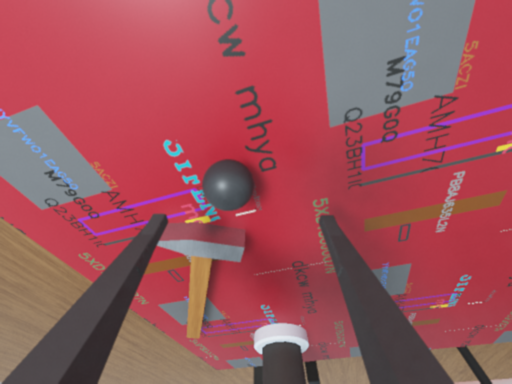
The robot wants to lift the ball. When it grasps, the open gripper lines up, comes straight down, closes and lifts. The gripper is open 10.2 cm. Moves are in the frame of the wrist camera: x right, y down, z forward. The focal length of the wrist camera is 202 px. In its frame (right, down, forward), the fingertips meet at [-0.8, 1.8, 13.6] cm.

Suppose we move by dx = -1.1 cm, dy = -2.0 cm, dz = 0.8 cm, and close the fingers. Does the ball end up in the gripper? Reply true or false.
true

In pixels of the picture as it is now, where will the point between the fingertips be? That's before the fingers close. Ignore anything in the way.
[228, 189]

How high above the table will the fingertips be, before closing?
2.1 cm
